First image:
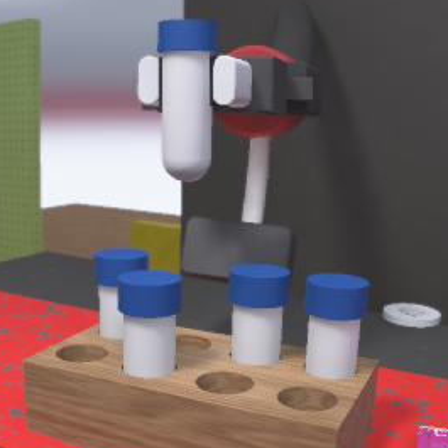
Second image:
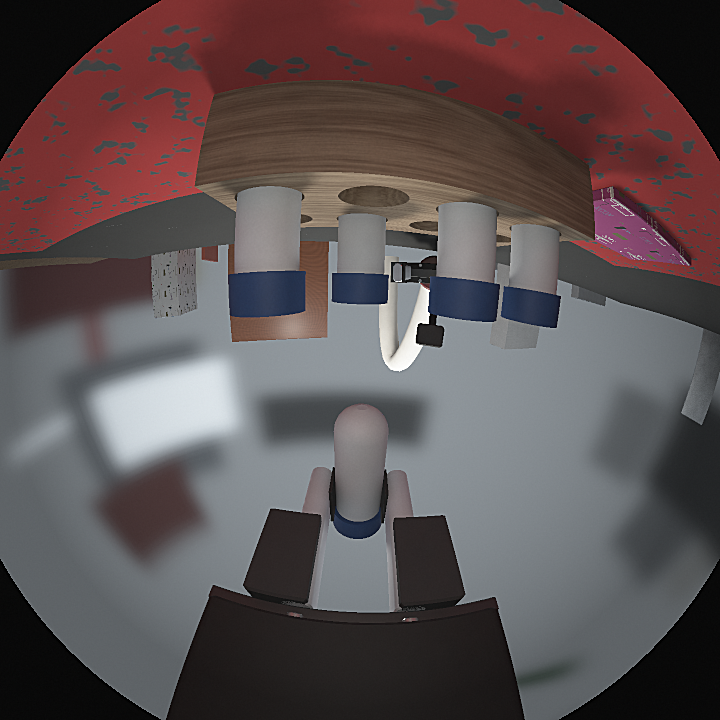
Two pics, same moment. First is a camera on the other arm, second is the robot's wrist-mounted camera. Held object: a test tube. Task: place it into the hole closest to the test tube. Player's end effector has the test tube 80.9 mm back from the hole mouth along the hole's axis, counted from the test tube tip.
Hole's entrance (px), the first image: (185, 343)
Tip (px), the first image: (185, 181)
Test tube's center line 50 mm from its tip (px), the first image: (187, 76)
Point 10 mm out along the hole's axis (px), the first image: (186, 324)
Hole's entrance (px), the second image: (373, 197)
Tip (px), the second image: (362, 407)
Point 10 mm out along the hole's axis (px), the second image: (373, 223)
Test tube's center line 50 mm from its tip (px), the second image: (358, 491)
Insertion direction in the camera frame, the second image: [0.03, -0.95, -0.31]
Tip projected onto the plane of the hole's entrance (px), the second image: (369, 196)
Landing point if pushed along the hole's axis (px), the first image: (183, 342)

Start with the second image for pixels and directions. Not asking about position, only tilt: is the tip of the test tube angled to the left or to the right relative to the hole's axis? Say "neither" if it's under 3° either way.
neither

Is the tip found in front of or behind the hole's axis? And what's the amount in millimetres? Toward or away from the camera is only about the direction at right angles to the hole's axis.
In front, 1 mm
